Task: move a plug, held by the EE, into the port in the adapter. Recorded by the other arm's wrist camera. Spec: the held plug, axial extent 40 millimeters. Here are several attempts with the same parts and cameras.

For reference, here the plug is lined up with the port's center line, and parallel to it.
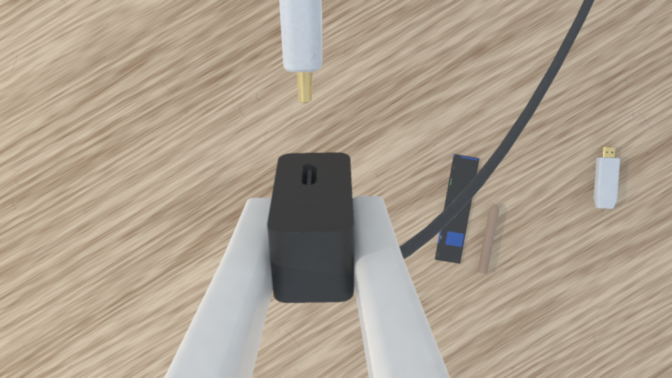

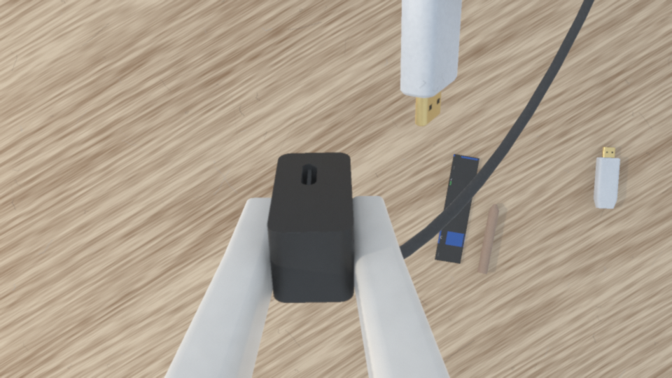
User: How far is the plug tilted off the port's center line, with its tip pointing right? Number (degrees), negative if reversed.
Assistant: 1

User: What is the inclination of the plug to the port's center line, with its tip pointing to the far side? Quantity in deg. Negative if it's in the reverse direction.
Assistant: -1

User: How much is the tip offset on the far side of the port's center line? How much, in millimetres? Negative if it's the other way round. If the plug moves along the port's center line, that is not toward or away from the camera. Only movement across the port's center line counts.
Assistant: 2.8

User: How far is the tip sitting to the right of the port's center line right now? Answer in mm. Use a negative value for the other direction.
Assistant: 23.7

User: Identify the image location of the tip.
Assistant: (427, 119)

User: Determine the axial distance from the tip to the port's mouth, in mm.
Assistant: 11.1 mm

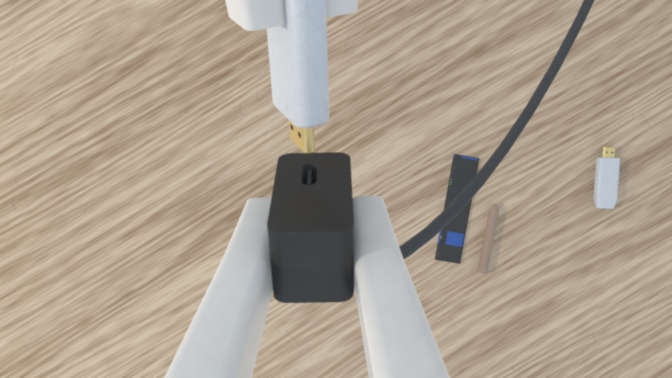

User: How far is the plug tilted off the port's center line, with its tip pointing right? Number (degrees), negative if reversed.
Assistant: 0

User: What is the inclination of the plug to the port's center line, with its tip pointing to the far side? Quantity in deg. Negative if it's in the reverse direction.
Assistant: 2

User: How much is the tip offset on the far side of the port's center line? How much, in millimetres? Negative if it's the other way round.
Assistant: -1.2

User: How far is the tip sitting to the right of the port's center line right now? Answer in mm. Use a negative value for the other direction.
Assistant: -1.1

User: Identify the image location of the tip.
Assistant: (302, 144)

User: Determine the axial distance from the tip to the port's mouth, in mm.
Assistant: 7.3 mm
